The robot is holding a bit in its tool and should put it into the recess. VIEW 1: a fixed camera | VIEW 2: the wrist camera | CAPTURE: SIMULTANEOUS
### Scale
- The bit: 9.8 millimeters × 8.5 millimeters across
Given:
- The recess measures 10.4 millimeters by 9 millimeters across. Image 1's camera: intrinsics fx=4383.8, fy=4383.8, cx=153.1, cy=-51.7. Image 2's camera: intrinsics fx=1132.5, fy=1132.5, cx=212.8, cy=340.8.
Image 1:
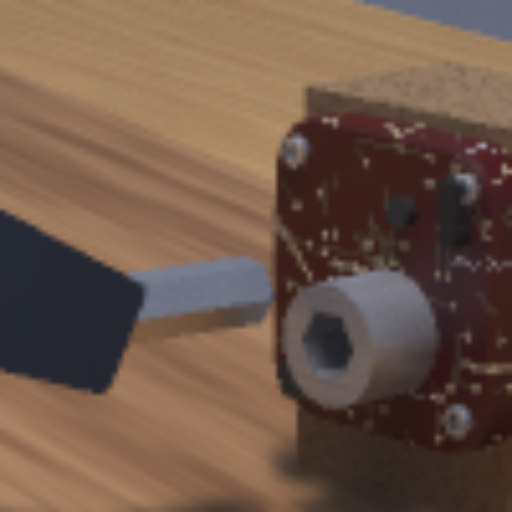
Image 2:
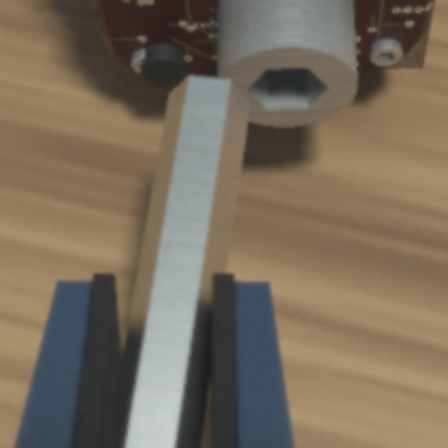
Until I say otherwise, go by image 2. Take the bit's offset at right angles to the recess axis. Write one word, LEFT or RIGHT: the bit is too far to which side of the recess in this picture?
LEFT
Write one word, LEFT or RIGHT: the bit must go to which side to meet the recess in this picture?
RIGHT
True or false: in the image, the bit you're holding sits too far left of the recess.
True
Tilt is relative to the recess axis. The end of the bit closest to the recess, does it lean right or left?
It leans right.
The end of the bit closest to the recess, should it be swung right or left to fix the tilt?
It should be swung left.
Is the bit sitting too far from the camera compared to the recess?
No
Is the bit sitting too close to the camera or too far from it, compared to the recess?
Too close
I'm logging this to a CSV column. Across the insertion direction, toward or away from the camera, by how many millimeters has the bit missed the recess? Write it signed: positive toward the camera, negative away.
6.8
